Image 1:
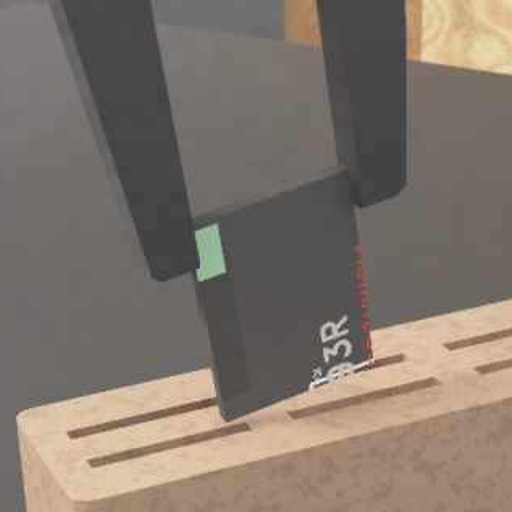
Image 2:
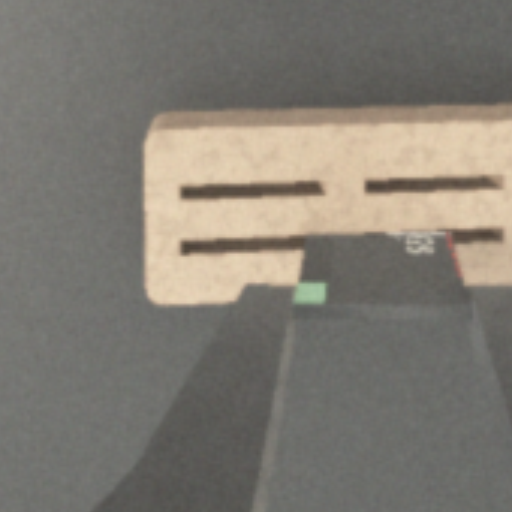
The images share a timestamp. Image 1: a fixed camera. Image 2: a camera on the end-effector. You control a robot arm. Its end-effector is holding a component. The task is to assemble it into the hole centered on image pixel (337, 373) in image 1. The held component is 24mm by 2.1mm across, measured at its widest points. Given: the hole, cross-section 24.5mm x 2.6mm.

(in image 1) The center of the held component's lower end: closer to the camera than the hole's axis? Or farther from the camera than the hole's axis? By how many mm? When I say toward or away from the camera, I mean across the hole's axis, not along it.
11.9 mm closer
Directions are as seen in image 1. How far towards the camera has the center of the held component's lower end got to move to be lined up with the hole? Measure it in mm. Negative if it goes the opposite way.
-11.9
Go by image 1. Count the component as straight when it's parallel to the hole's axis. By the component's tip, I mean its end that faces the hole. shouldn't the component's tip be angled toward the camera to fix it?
yes
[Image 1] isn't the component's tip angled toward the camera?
no
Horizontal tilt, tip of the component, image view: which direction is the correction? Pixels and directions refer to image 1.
Left
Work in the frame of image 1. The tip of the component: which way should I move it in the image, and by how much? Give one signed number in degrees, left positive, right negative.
7°
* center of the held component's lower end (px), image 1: [297, 391]
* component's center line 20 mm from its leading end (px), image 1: [278, 271]
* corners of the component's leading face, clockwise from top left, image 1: [220, 417], [367, 359], [374, 365], [226, 423]
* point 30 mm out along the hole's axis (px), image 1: [337, 185]
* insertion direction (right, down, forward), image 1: [0.06, 0.86, 0.51]
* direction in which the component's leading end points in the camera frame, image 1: [0.19, 0.79, 0.58]
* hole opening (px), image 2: [435, 184]
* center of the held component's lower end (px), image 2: [378, 238]
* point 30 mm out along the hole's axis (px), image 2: [484, 229]
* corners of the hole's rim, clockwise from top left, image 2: [364, 179], [504, 174], [504, 189], [364, 194]
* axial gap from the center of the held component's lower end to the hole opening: 3.2 mm
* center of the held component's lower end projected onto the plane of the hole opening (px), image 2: [375, 233]
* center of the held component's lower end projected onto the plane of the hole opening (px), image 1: [298, 410]
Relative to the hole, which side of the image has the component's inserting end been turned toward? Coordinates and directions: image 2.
Right
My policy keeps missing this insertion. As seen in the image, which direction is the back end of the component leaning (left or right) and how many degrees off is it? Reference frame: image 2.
Left, 9 degrees
